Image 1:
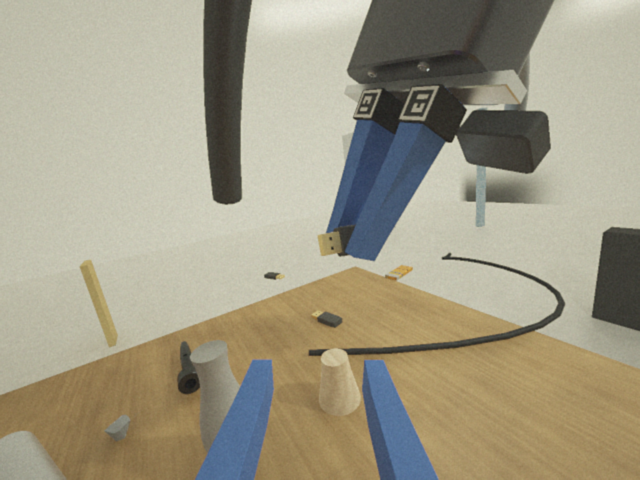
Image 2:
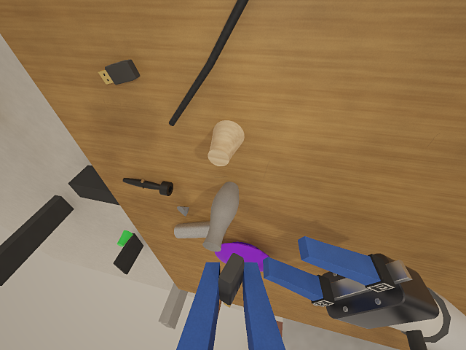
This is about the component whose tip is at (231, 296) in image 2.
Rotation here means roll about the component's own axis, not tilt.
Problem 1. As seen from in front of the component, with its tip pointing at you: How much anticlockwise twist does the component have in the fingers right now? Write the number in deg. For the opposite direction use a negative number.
+28
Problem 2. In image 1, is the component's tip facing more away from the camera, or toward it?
toward
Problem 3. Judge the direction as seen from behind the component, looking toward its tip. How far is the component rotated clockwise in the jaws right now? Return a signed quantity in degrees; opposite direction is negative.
+28
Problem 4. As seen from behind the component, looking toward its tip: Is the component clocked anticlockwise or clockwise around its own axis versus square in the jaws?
clockwise
